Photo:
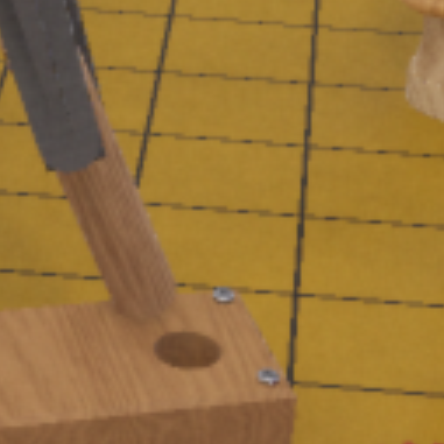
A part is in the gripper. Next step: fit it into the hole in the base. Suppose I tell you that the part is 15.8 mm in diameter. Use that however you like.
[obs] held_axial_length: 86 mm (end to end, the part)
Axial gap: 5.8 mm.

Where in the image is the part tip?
x=145, y=294

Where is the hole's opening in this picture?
x=187, y=350

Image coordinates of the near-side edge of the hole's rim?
x=186, y=369

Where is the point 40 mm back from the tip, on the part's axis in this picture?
x=95, y=178

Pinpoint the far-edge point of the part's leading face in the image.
x=145, y=271

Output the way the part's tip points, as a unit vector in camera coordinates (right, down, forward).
[0.29, 0.68, 0.67]

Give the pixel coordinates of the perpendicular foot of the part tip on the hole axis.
x=189, y=329

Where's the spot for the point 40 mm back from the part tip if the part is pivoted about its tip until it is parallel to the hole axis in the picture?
x=157, y=149

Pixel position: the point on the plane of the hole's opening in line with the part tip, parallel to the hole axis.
x=143, y=315

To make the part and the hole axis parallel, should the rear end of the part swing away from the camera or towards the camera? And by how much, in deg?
Away, 15°

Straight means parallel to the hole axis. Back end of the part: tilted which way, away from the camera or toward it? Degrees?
Toward the camera, 15°

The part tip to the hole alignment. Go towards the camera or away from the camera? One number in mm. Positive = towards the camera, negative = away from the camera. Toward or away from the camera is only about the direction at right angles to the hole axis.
13.6

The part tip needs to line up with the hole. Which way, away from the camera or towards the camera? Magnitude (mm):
Towards, 13.6 mm

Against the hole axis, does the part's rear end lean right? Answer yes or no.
No

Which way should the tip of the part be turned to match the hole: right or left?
Left

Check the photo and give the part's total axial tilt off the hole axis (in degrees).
25°
